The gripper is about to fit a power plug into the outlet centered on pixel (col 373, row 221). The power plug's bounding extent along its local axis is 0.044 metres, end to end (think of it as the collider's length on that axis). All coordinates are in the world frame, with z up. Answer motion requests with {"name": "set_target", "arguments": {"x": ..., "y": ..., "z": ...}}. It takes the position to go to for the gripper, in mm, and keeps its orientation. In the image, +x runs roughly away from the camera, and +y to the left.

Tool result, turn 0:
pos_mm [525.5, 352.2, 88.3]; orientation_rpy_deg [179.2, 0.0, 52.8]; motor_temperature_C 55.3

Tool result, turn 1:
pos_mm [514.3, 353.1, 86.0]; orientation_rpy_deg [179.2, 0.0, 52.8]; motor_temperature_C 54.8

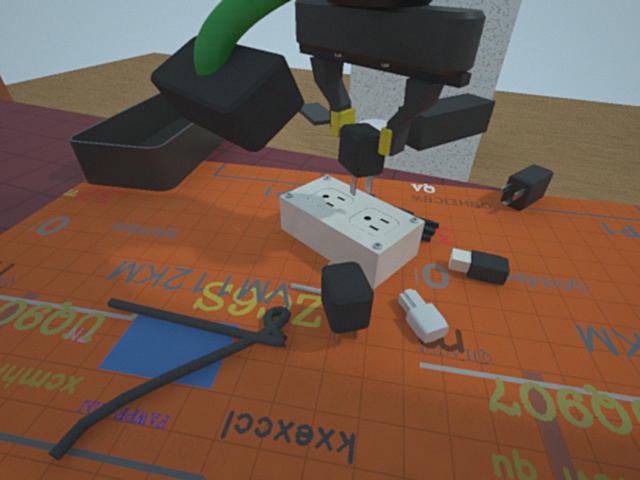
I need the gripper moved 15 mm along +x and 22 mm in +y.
{"name": "set_target", "arguments": {"x": 529.3, "y": 375.1, "z": 86.0}}

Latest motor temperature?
54.8 C
